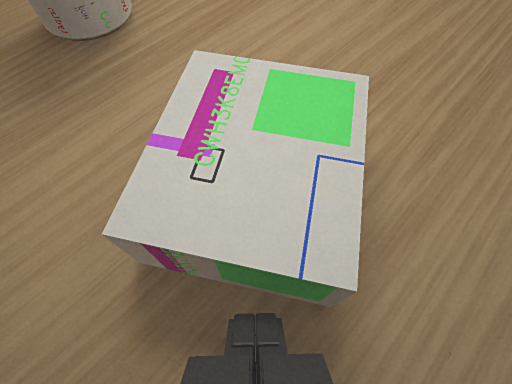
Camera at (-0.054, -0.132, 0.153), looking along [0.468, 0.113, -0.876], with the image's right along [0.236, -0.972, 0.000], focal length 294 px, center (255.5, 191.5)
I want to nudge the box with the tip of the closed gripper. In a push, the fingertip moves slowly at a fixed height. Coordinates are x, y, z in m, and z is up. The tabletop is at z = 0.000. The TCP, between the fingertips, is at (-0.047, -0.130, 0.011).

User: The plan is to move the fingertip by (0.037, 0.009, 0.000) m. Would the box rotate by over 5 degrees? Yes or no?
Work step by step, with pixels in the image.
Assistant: The push goes from (255, 335) to (255, 250).
In the image, it goes mostly up.
The center of mass is at (256, 166). Projected to the push's height, it's at (256, 176).
The push's line passes through the center of mass.
Pushing up, through the center of mass, slides it with almost no turn.
Answer: No
